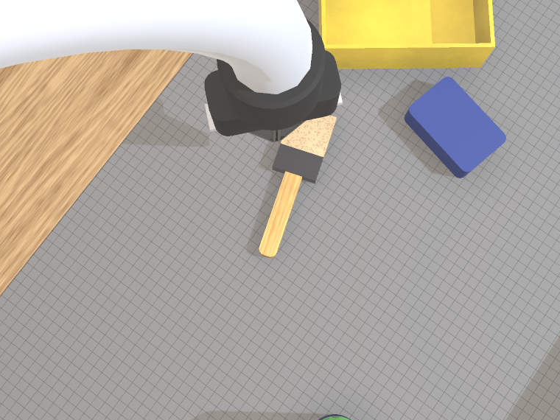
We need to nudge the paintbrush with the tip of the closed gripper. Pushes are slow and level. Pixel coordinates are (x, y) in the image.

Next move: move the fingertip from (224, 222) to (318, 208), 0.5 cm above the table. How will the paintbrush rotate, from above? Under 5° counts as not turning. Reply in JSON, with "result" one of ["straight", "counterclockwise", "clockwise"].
{"result": "counterclockwise"}
